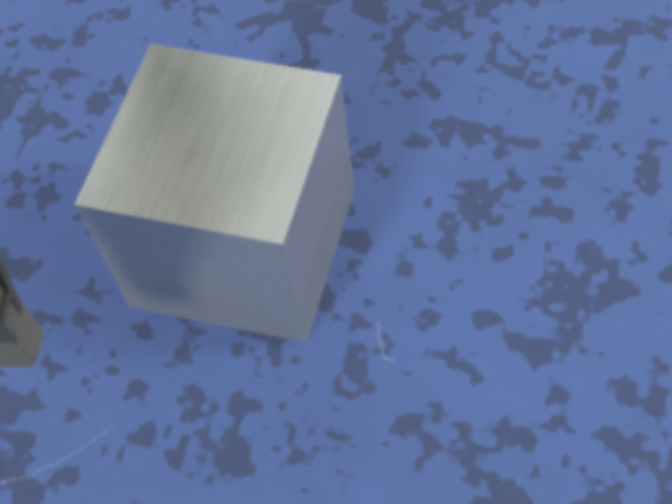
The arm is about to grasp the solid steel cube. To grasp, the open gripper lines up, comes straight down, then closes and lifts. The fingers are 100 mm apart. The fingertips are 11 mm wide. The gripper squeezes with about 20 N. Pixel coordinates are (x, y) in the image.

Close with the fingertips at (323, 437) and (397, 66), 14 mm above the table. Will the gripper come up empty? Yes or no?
Yes
